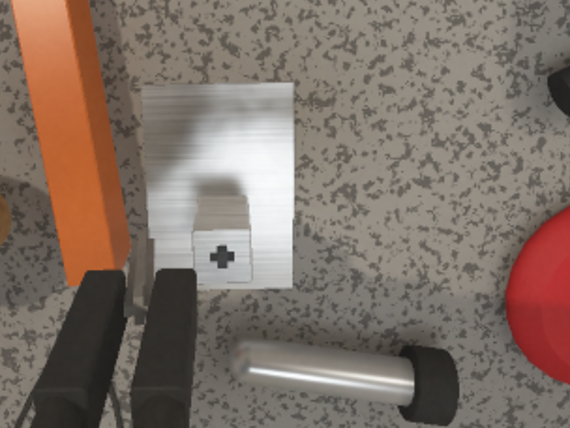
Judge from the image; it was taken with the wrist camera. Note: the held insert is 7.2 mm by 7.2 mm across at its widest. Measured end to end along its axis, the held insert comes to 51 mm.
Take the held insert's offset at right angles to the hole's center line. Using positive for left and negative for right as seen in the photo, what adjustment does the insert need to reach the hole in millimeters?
-26.4 mm
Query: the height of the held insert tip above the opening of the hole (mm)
0.7 mm
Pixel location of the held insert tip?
[143, 242]
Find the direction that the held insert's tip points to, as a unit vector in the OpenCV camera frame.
[-0.11, -0.13, 0.98]
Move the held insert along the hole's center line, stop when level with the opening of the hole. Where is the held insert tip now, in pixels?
[143, 241]
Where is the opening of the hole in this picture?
[222, 256]
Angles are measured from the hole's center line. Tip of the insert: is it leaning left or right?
Left.
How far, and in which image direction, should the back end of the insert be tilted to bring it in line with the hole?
6° to the left
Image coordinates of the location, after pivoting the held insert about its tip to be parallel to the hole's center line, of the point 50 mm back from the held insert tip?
[114, 326]
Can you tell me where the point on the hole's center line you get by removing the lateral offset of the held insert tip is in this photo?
[222, 257]
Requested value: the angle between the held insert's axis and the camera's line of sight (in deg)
19 deg
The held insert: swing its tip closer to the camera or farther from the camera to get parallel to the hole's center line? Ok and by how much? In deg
Closer, 6 deg
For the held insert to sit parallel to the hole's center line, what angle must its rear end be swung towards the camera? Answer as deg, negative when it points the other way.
-6
